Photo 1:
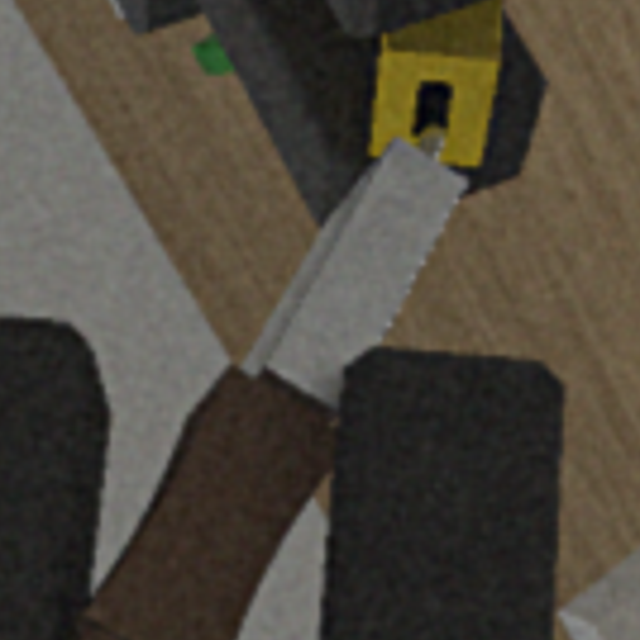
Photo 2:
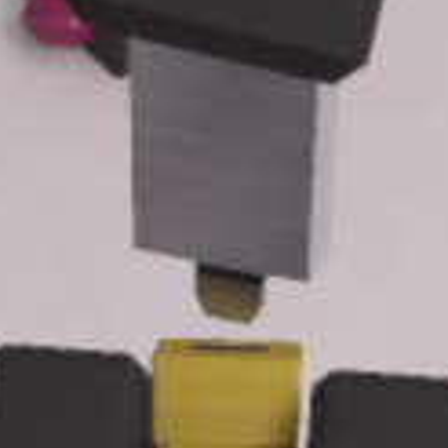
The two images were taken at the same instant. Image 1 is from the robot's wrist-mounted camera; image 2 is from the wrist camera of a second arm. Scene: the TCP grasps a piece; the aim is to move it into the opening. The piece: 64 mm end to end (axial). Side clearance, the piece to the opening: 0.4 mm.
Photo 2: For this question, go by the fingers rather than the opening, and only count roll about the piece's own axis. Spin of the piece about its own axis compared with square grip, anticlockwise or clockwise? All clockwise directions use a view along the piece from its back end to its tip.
Clockwise

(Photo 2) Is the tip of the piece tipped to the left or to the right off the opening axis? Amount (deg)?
0 degrees

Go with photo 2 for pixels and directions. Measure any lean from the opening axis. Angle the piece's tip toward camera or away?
toward

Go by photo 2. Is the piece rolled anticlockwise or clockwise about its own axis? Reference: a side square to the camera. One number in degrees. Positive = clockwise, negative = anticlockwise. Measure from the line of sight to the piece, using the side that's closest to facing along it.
21

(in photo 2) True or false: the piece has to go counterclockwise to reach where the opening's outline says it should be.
True.

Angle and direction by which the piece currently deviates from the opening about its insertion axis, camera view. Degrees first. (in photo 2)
18° clockwise
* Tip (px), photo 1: (428,140)
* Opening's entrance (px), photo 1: (432,110)
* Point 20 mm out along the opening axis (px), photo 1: (410,352)
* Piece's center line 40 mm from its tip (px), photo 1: (160,617)
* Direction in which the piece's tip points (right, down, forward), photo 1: [0.45, -0.79, 0.42]
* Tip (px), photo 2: (230,317)
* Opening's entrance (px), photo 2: (228,348)
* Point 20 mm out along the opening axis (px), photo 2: (233,103)
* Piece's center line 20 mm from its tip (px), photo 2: (234,86)
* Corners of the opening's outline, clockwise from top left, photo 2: (189,344), (269,346), (268,352), (186,350)
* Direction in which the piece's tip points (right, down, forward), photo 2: [-0.03, 0.85, 0.52]
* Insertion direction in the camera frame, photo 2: [-0.03, 0.98, 0.20]
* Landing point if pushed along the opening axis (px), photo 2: (229,348)
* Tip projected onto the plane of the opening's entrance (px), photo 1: (430,111)
